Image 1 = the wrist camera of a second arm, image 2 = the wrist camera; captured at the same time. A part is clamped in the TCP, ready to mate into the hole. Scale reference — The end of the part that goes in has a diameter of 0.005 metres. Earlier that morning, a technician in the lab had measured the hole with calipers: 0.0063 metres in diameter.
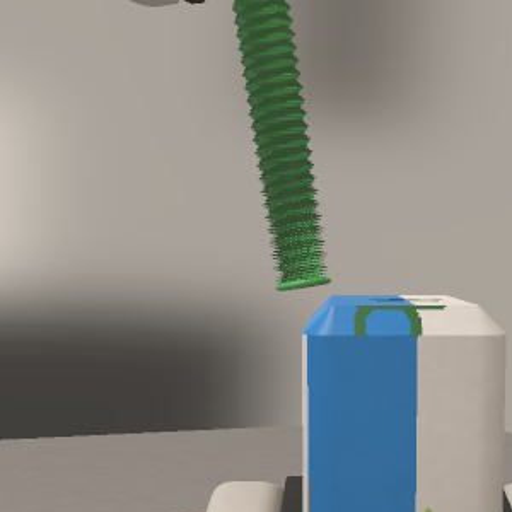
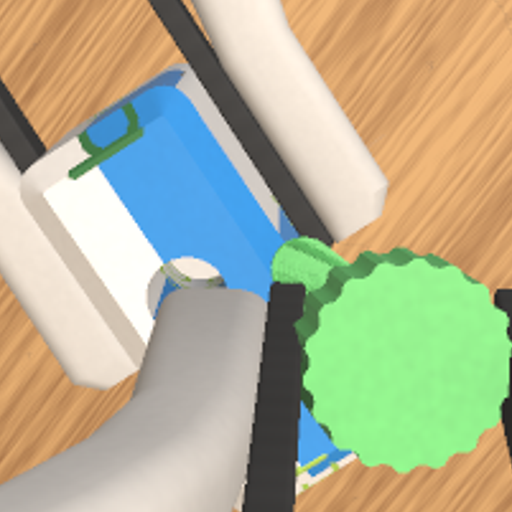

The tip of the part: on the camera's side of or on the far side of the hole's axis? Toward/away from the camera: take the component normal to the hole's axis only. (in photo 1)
Far side

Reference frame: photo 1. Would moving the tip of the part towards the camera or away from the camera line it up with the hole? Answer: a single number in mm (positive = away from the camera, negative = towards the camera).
-2.6

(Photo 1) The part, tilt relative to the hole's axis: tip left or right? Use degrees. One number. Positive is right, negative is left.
+9

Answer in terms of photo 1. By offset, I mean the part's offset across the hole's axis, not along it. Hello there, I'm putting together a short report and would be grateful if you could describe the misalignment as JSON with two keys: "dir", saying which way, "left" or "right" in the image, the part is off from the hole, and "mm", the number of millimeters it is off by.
{"dir": "left", "mm": 8.7}

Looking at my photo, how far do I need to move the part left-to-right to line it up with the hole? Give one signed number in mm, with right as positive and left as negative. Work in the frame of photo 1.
+8.7 mm

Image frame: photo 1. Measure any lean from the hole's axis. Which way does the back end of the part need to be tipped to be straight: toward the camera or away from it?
The back end needs to be tipped toward the camera.

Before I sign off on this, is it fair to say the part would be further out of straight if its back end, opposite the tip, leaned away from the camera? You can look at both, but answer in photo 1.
Yes

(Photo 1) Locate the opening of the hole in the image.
[406, 300]

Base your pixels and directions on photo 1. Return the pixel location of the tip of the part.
[303, 287]

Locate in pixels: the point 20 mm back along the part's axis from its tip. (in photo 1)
[267, 49]

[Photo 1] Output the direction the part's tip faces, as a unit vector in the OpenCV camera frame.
[0.15, 0.98, 0.12]

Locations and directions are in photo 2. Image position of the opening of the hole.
[187, 297]

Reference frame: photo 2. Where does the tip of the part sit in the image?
[301, 268]

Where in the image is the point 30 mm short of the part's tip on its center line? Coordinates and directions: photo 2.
[382, 341]

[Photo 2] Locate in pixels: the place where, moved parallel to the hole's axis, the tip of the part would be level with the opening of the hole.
[301, 265]

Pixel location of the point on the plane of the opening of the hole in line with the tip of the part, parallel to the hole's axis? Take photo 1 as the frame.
[304, 299]
